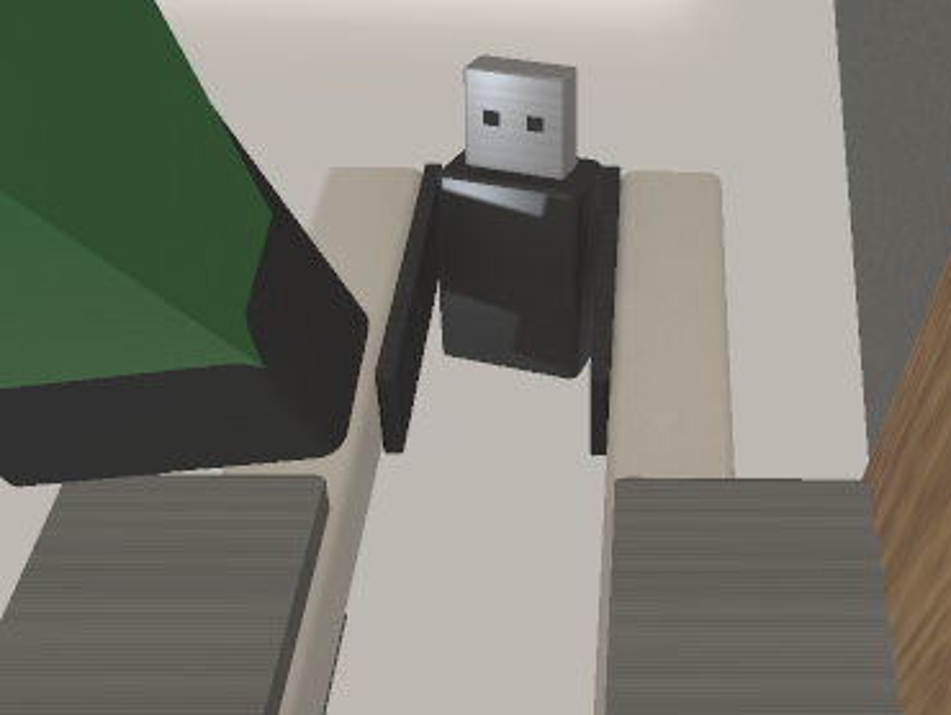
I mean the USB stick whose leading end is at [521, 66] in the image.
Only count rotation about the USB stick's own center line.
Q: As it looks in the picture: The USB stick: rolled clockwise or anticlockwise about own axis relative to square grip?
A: clockwise

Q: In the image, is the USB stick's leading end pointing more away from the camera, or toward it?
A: toward
